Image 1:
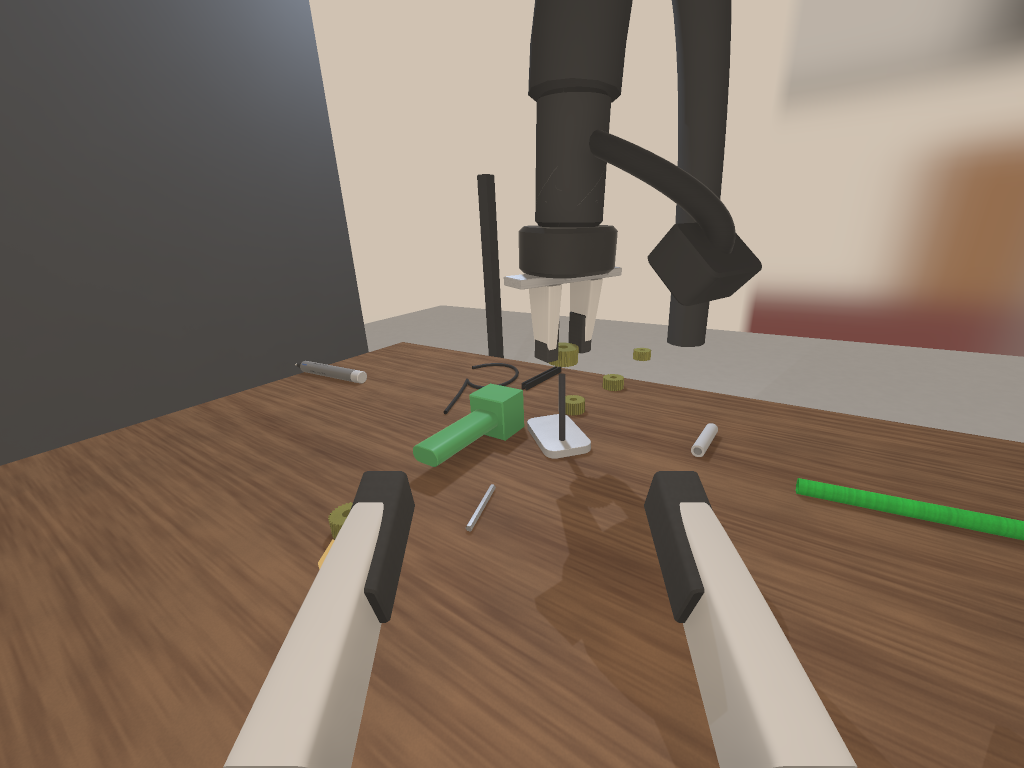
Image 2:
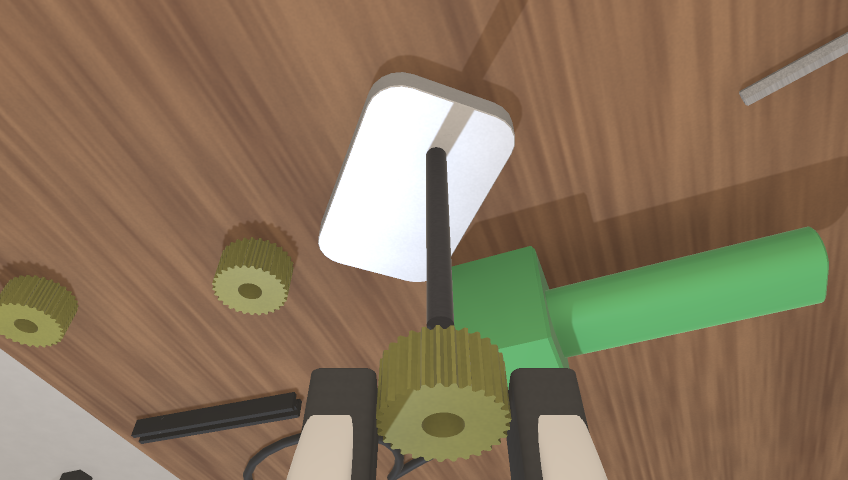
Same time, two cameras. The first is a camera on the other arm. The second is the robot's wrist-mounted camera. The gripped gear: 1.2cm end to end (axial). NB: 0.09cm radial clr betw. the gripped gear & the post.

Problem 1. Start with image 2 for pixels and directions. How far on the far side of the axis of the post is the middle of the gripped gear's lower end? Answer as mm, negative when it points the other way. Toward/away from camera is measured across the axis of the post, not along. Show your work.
Image 2: leading end at (441,367), post at (440,325)
Image 1: leading end at (562,362), post at (562,374)
Let g be the gap along the axis, d the offset away from image 2's camera, and s the offset to the right in image 2
s ≈ 0.1 mm
In image 2 it looks 7.7 mm out along the axis: 0.78 g + 0.63 d = 7.7
In image 1 it looks 0.4 mm across the axis (right is positive): -0.69 d - 0.72 s = 0.4
Solving: g = 10.4 mm, d = -0.7 mm
Final answer: -0.7
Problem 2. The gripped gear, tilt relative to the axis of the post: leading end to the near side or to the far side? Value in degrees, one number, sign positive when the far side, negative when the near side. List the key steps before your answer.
Leading end at (441,367)
10 mm back along its center line: (443,414)
If it were straight, that would be at (443,415)
The difference has a component of 1.8 px to the near side
At about 3.12 px/mm, that's 1.8 / 3.12 = 0.6 mm
Its tail end leans asin(0.6 / 10) = 3° that way, so its leading end points to the far side
Final answer: 3
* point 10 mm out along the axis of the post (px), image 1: (562,362)
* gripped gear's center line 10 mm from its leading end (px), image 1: (563,349)
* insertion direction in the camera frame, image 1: [0.04, 0.93, 0.35]
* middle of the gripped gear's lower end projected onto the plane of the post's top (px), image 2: (440,322)
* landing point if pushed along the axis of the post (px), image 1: (562,374)
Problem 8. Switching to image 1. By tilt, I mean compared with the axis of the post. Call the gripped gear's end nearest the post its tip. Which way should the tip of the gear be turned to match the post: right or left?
Right
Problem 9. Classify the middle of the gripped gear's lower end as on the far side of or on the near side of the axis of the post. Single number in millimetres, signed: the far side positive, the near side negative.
-0.6
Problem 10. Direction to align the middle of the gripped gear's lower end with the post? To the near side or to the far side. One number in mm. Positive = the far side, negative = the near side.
0.6
